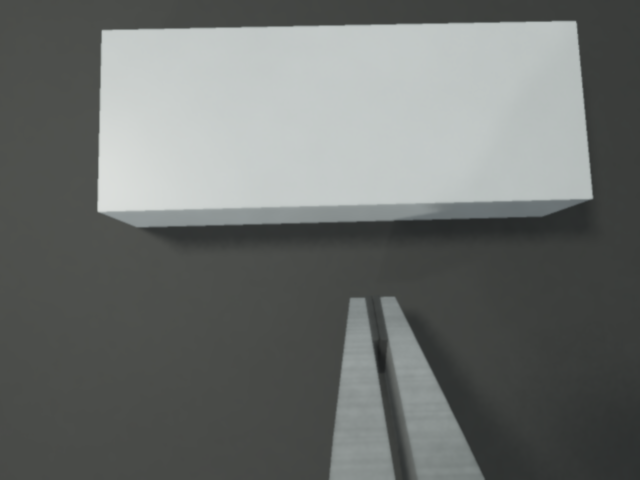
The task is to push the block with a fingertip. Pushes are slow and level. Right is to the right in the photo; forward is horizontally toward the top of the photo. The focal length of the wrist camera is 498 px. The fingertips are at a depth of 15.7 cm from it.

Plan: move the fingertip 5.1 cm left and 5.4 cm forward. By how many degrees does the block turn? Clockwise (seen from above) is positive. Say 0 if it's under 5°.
20
